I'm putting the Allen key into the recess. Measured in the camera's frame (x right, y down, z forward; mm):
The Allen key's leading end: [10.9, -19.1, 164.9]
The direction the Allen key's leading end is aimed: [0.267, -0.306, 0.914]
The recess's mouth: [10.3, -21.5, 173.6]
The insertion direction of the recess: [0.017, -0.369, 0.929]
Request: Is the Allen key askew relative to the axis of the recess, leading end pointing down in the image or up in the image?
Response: Down

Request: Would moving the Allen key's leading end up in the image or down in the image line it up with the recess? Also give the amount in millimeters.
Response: Down, 1 mm

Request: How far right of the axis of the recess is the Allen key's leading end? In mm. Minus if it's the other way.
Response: 1

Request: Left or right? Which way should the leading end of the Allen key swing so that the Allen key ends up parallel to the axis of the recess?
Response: Left
